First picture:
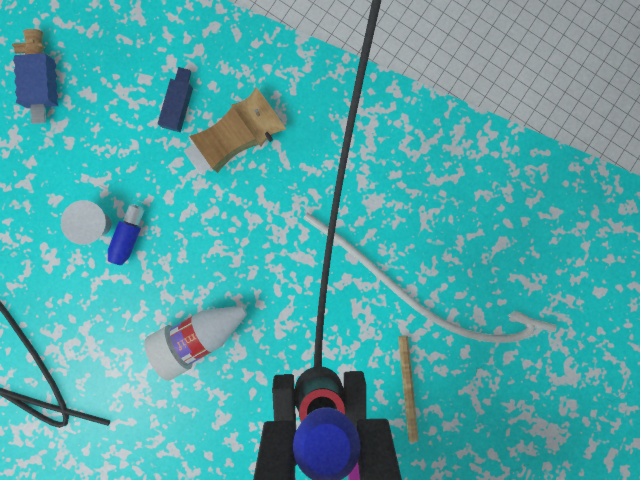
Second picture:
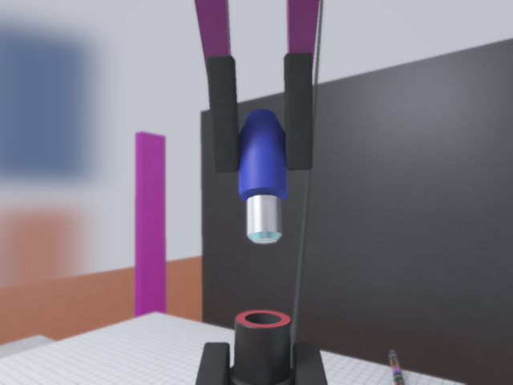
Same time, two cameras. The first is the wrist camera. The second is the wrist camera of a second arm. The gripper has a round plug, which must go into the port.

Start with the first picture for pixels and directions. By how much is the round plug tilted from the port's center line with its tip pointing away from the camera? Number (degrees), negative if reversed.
18
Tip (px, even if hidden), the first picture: (326, 433)
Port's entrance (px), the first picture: (322, 412)
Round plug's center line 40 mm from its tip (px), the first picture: (326, 448)
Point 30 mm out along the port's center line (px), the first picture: (328, 451)
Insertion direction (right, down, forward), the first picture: [-0.07, 0.03, 1.00]
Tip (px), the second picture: (264, 240)
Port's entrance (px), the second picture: (263, 318)
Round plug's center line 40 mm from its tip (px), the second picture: (261, 122)
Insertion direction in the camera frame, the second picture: [-0.03, 1.00, -0.04]
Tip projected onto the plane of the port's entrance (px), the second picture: (262, 316)
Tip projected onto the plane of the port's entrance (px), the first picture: (321, 407)

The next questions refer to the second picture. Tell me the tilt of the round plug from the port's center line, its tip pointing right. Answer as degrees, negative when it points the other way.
3

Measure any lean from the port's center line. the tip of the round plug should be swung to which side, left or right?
left
